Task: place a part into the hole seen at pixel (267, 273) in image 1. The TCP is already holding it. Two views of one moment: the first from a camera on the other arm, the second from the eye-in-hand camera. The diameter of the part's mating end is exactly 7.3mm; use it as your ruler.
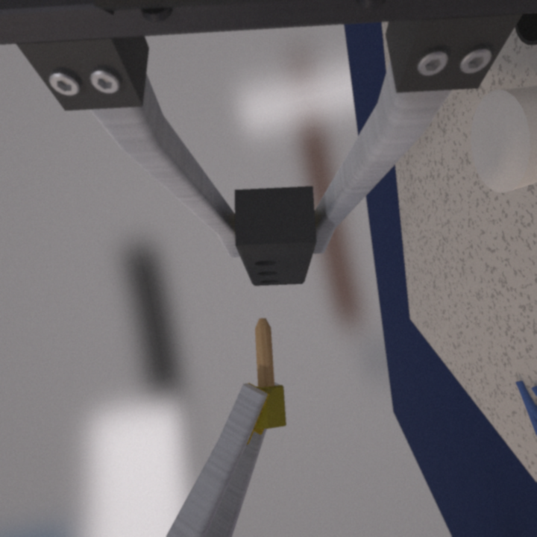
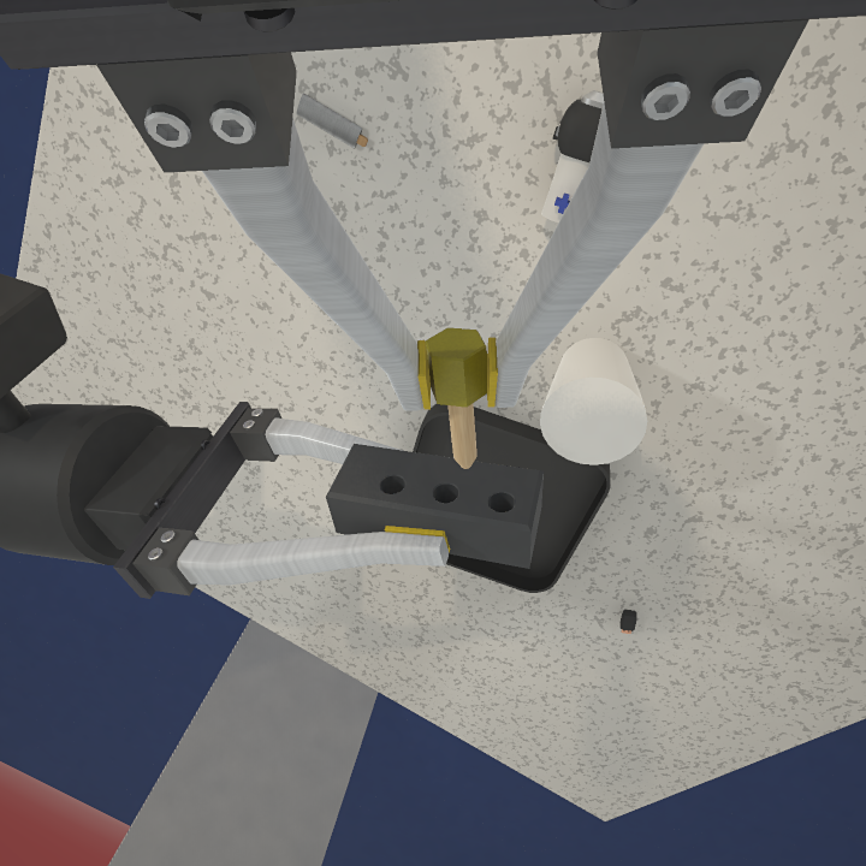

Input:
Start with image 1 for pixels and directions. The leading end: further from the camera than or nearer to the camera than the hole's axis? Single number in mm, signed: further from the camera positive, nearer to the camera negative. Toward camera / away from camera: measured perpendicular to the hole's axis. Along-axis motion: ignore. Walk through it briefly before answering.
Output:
Image 1: leading end at (262,318), hole at (267,273)
Image 2: leading end at (466,465), hole at (445,492)
Let g be the gap along the axis, d the offset away from image 1's camera, and s the offset to the right in image 1
s ≈ -3.1 mm
In image 1 it looks 20.2 mm out along the axis: 0.98 g + 0.21 d = 20.2
In image 2 it looks 7.2 mm across the axis (right is positive): 0.93 d + 0.36 s = 7.2
Solving: g = 18.7 mm, d = 8.9 mm
Answer: 8.9
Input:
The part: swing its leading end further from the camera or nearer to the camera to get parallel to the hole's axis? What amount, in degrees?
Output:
nearer, 2°
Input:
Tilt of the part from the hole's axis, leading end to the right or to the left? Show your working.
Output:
Leading end at (262,318)
30 mm back along its center line: (266,387)
If it were straight, that would be at (264,387)
The difference has a component of 1.8 px to the right
At about 2.3 px/mm, that's 1.8 / 2.3 = 0.8 mm
Its rear end leans asin(0.8 / 30) = 2° that way, so its leading end points to the left
Answer: left
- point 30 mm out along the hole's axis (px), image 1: (270,342)
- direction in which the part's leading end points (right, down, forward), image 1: [-0.06, -0.97, 0.25]
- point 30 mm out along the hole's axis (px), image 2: (439,428)
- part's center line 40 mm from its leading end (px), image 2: (456,359)
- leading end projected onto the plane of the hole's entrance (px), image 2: (468,504)
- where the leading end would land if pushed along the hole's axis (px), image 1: (261,277)
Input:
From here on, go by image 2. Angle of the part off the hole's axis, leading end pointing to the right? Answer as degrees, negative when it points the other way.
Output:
1
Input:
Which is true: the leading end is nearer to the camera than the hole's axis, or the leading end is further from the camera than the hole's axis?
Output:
nearer
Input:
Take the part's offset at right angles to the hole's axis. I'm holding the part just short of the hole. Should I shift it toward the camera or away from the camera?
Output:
I should shift it away from the camera.
